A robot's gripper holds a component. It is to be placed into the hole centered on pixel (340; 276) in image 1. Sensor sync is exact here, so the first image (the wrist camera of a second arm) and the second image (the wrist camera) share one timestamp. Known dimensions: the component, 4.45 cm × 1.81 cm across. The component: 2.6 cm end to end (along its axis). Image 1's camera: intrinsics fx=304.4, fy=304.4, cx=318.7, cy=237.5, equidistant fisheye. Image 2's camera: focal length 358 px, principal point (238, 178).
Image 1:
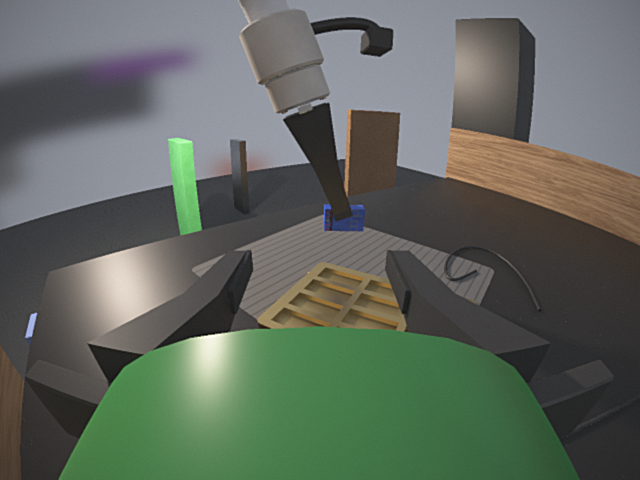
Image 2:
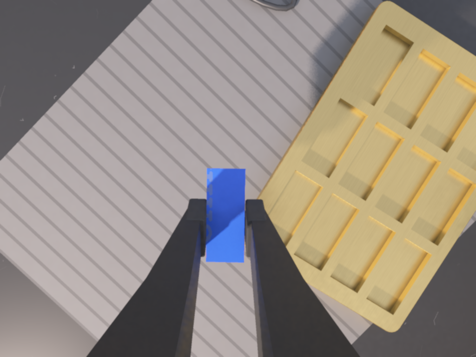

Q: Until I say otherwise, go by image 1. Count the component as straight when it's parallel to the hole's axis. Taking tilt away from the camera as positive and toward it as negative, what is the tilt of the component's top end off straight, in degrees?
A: +2°
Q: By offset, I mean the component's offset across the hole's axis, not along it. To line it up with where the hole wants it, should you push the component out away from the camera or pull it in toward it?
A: Pull in
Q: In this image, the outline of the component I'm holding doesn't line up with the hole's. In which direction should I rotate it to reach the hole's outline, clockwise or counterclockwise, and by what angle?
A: Clockwise, 31°.
